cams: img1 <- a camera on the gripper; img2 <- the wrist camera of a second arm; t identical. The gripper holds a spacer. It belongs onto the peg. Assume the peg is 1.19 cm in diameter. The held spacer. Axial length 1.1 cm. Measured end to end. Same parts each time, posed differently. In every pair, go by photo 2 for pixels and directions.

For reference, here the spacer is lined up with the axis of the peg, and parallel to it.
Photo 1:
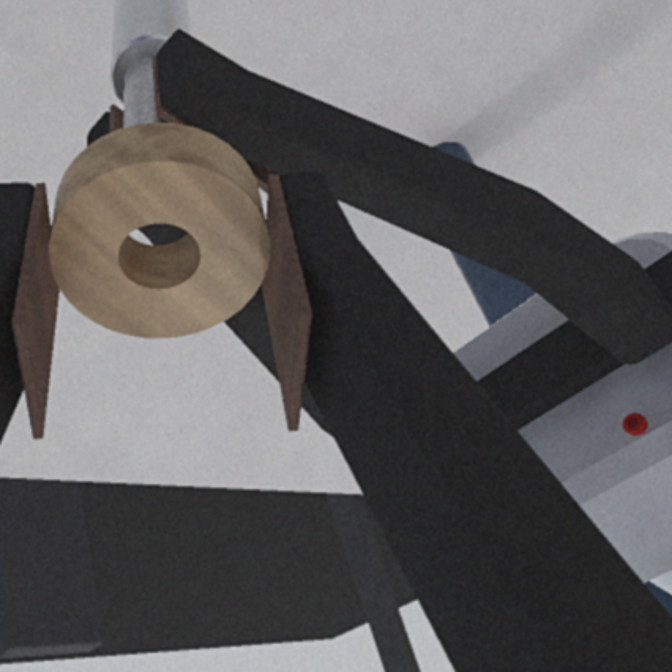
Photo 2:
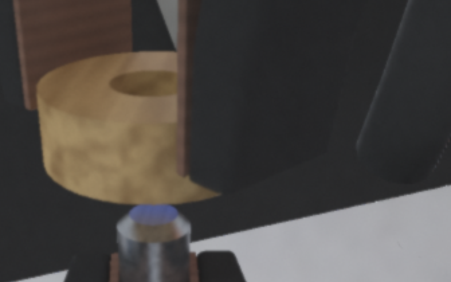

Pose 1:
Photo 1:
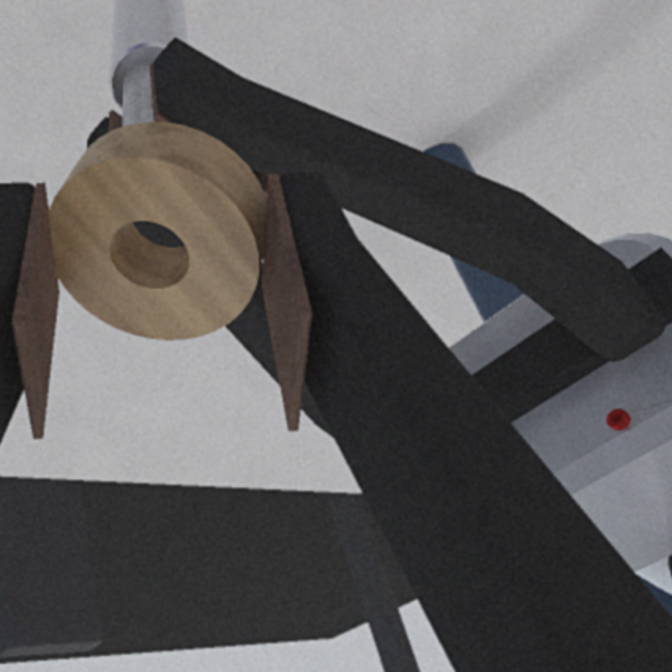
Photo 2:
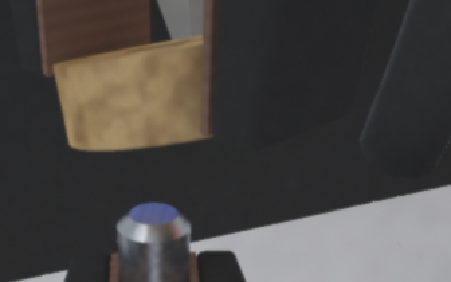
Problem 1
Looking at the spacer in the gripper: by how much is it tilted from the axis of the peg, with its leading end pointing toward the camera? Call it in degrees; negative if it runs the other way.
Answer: 12.3
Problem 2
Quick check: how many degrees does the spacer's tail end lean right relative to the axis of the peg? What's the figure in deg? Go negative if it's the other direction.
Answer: -9.0
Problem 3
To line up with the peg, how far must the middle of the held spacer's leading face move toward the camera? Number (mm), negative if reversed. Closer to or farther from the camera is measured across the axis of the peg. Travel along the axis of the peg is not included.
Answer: 1

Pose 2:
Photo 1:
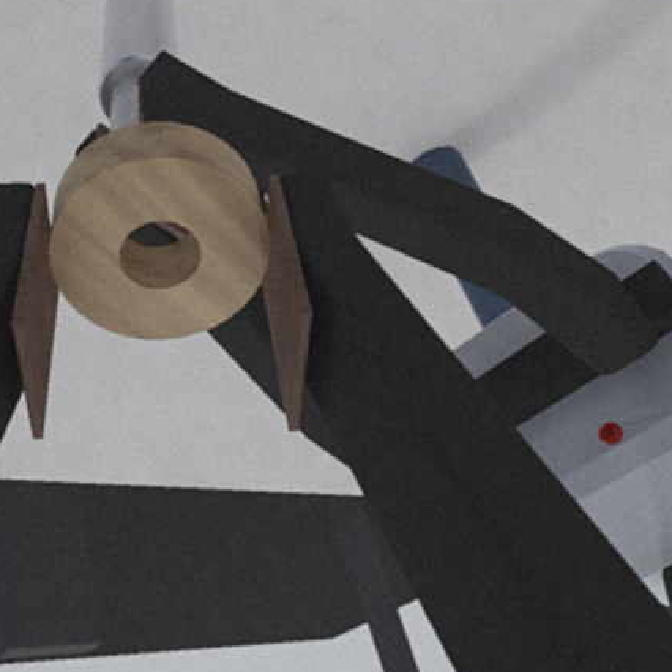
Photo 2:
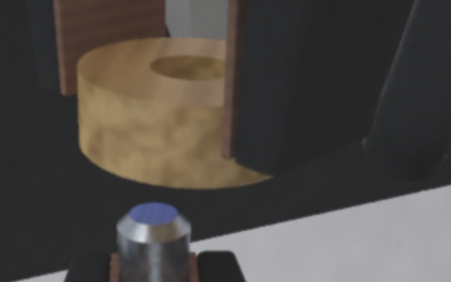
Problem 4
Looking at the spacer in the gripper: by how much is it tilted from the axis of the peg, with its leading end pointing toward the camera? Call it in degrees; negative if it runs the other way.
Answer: 0.0
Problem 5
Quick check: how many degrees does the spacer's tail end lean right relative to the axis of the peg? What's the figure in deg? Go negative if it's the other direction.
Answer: 2.5
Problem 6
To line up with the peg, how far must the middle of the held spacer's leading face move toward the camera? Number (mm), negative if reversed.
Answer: 1

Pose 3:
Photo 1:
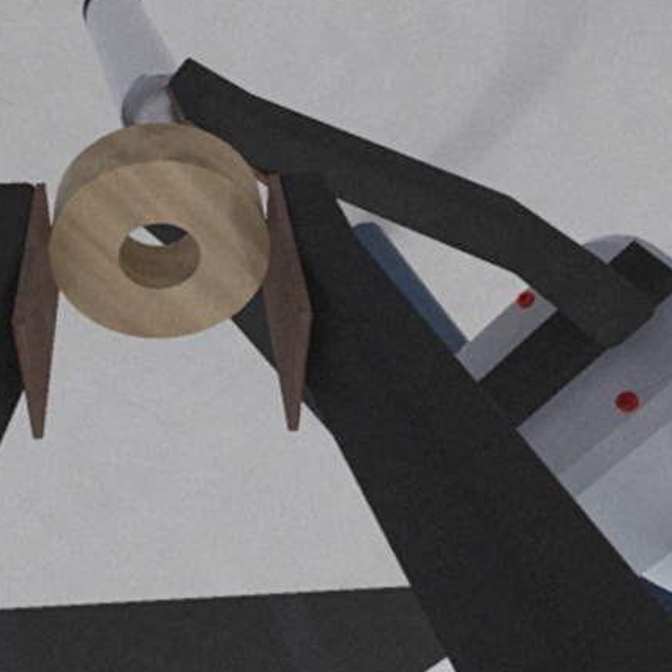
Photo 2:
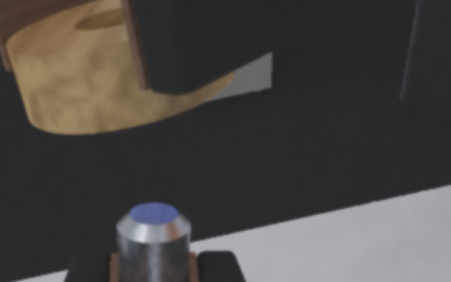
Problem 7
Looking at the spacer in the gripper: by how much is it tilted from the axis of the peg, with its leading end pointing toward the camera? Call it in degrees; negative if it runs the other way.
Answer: 0.9
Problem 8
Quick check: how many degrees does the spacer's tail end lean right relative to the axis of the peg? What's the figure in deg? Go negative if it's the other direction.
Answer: -11.2
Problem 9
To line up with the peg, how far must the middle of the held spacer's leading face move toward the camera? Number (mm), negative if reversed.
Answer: 9

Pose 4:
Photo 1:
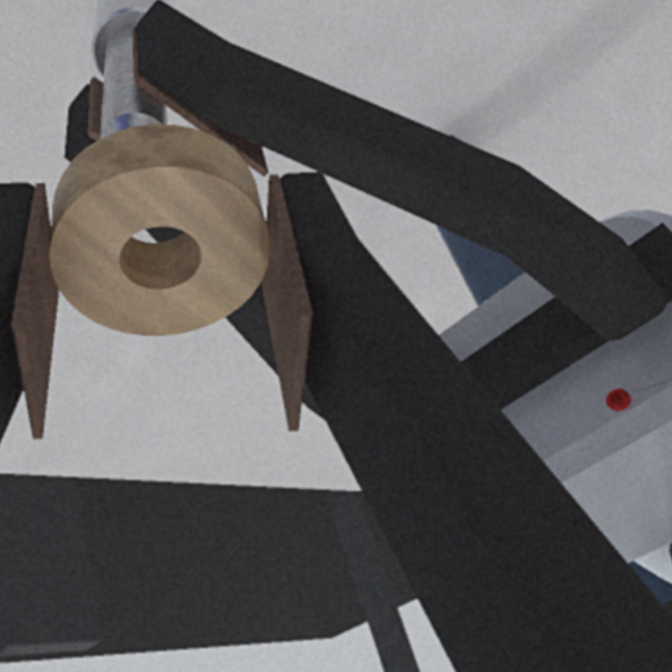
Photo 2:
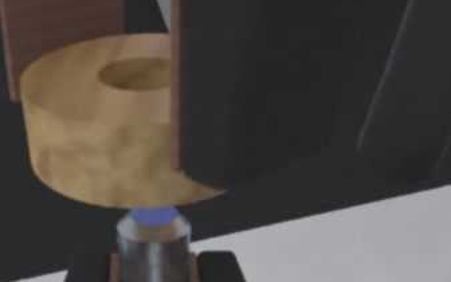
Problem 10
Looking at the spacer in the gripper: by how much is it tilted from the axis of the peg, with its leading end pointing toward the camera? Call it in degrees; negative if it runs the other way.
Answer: -3.8
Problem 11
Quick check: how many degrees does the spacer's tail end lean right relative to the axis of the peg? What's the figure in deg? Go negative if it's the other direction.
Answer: -1.1
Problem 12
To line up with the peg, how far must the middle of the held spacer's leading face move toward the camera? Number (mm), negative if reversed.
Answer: -5
